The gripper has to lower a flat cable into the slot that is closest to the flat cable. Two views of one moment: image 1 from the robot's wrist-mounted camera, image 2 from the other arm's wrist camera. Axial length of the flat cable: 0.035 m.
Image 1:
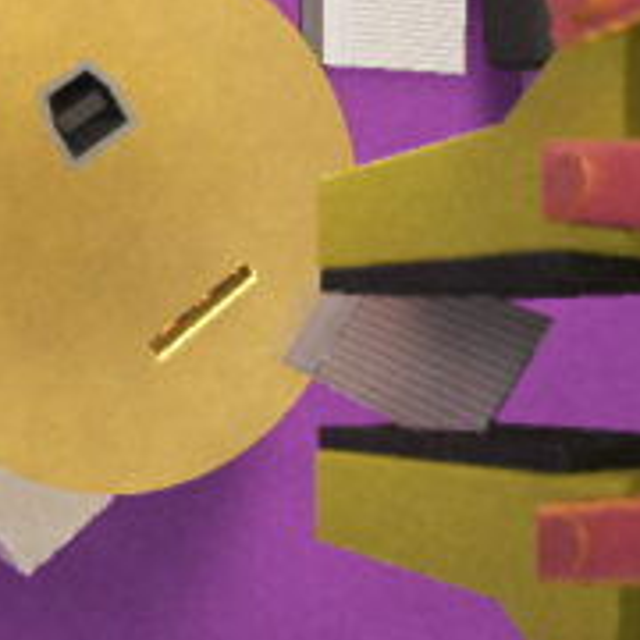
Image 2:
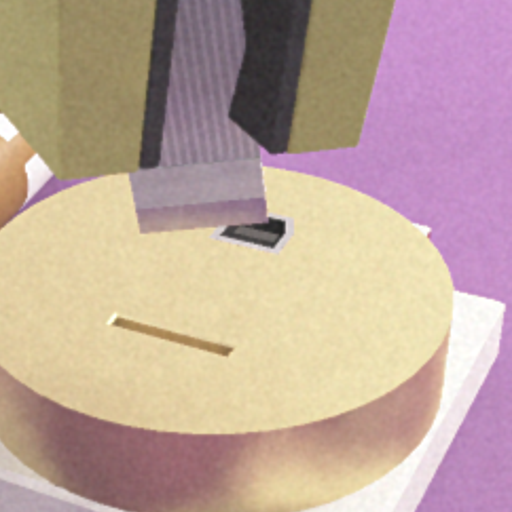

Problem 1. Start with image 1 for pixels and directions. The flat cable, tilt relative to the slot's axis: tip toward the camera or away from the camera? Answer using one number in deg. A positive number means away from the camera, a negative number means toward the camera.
-2
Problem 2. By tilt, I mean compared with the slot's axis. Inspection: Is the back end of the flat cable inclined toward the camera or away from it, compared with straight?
The back end is inclined 2° away from the camera.
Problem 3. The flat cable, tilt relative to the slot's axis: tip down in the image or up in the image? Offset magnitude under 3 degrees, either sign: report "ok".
up
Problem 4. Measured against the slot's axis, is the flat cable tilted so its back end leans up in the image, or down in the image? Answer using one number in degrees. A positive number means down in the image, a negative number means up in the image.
+9
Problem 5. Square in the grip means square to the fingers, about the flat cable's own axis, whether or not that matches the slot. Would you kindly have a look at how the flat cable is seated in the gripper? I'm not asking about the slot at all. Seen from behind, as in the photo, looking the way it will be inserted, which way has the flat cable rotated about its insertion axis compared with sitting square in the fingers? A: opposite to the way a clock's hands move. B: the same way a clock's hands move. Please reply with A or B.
B
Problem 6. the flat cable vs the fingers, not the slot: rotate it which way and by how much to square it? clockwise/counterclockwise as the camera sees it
counterclockwise, 28°
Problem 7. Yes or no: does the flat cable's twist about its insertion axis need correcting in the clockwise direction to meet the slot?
Yes
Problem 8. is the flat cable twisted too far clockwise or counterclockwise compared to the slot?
counterclockwise
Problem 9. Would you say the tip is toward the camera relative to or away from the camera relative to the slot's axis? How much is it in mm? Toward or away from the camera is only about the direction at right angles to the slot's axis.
away, 1.8 mm
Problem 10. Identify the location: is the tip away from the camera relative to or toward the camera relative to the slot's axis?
away
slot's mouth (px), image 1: x=204, y=309
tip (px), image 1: x=301, y=295
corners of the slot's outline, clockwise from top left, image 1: x=150, y=344, x=247, y=262, x=255, y=276, x=159, y=358
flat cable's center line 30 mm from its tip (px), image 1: x=473, y=372
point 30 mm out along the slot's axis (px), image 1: x=347, y=339
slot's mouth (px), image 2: x=170, y=334
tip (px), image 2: x=204, y=225
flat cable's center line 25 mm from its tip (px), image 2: x=176, y=58
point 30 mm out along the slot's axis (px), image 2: x=169, y=139
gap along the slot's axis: 17.7 mm
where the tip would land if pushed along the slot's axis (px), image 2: x=203, y=336
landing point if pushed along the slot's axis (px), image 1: x=221, y=281
